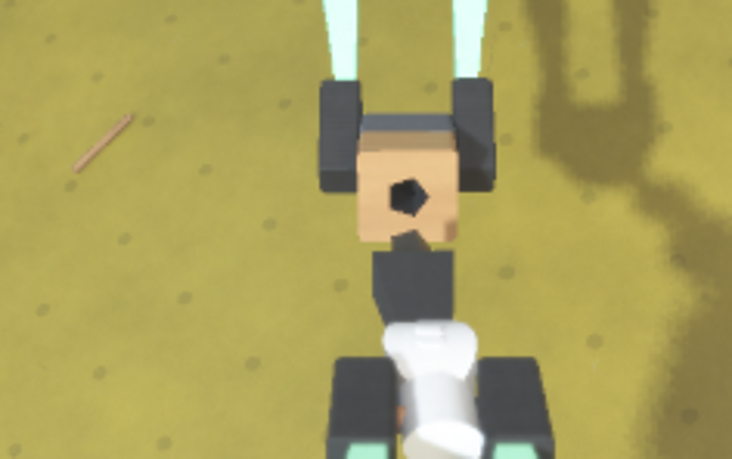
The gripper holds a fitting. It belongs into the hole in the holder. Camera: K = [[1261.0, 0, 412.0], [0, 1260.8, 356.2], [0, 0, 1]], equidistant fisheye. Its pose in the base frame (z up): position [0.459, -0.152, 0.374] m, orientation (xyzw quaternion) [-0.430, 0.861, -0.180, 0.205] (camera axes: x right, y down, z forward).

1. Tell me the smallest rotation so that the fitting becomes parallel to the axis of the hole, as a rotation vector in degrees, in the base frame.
[-1, 1, -3]
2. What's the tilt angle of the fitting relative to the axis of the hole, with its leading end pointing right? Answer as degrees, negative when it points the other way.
-3
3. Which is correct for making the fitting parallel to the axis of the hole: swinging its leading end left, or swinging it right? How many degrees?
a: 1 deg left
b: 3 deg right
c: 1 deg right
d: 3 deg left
b
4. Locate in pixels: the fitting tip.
(408, 247)
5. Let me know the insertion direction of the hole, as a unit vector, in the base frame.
[0.76, -0.37, -0.54]
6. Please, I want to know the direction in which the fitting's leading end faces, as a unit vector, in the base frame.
[0.79, -0.32, -0.52]
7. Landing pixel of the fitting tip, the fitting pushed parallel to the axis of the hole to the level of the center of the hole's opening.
(408, 203)
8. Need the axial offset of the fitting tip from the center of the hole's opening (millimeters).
25.7
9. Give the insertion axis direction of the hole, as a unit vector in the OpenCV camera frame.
[-0.01, -0.45, 0.89]
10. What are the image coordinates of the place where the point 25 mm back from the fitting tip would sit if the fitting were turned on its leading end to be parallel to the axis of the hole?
(409, 298)
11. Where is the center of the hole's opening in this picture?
(407, 197)
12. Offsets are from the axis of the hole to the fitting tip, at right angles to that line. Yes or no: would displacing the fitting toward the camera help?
Yes
